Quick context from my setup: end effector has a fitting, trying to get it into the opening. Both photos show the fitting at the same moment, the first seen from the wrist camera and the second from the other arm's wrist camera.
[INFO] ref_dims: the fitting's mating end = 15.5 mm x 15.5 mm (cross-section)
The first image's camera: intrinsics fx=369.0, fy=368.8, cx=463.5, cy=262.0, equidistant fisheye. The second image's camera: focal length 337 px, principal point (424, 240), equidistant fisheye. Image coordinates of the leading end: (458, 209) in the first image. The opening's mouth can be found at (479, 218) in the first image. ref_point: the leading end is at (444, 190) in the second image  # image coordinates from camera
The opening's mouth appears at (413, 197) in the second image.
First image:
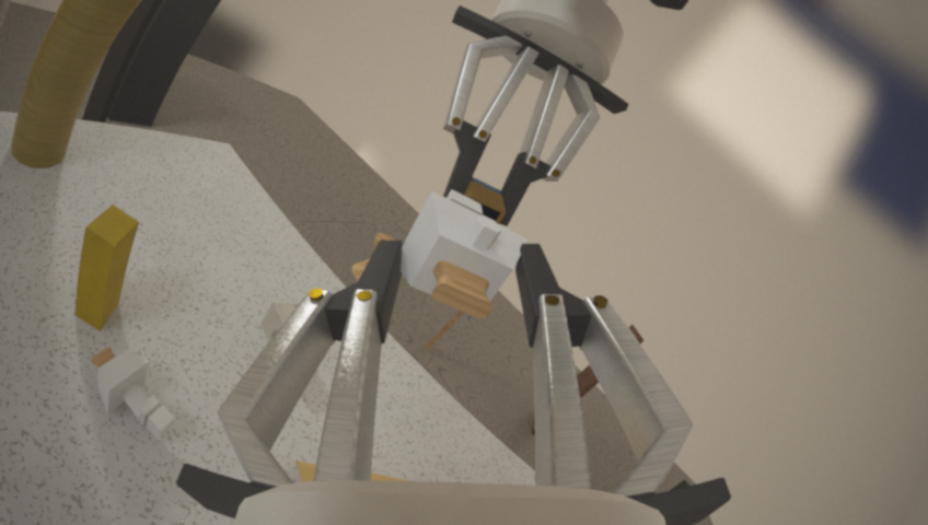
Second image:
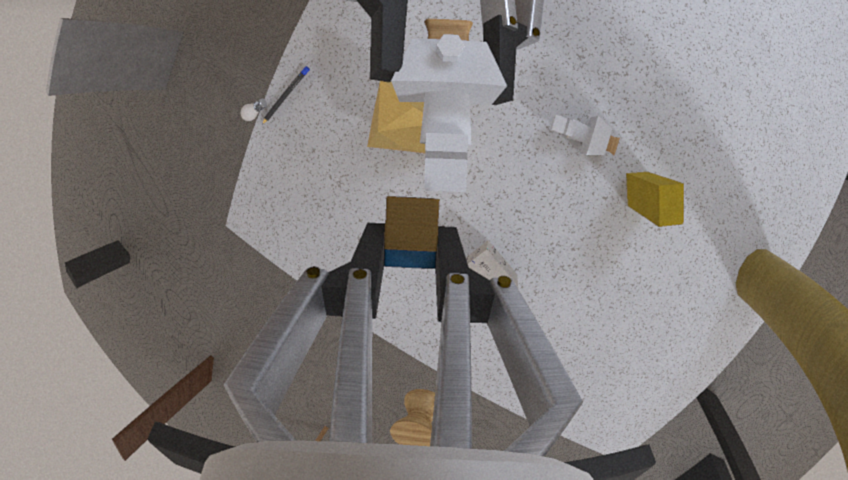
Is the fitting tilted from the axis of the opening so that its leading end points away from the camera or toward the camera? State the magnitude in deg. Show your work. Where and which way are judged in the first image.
If it were straight, the fitting would be seen about 25° from end-on
It's seen about 23° from end-on
Its rear end leans 25 - 23 = 2° toward the camera, so its leading end points away from the camera
=> 2° away

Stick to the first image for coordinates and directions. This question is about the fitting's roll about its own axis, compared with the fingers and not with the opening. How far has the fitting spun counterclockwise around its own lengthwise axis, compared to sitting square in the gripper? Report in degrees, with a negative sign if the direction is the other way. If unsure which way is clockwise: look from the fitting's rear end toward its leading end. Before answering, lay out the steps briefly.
Across its leading end, its midline runs from (444, 202) to (471, 216)
Square in the fingers, that would run from (442, 209) to (473, 209)
So it's rolled about 28° clockwise
=> -28

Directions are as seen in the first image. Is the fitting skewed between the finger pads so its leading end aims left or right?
left

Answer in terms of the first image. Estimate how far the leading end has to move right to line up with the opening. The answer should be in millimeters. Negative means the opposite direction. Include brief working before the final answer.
Leading end at (458, 209), opening at (479, 218)
Gap along the axis ≈ 3.2 mm
Pushed straight in, it lands at (458, 206)
Its miss has a component of 20.9 px left
Scale that way ≈ 2.05 px/mm
Offset = 20.9 / 2.05 = 10.2 mm
=> 10.2

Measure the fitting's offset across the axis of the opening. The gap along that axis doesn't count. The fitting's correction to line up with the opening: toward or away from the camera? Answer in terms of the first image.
Away

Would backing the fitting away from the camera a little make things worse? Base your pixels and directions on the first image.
No

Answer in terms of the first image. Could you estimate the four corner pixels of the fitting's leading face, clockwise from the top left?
(451, 190), (479, 203), (464, 228), (437, 215)

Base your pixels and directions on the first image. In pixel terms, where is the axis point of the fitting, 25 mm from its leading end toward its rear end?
(459, 233)

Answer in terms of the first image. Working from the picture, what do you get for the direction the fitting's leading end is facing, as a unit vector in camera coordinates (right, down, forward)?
[-0.03, -0.52, 0.85]

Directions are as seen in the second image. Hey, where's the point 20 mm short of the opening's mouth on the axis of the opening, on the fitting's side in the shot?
(415, 147)

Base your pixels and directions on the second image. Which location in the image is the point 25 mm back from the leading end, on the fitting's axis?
(446, 127)

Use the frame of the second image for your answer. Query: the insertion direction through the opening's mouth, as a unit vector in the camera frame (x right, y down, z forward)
[-0.05, 0.99, 0.13]

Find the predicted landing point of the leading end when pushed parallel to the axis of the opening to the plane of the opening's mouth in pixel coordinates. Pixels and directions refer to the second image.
(443, 199)
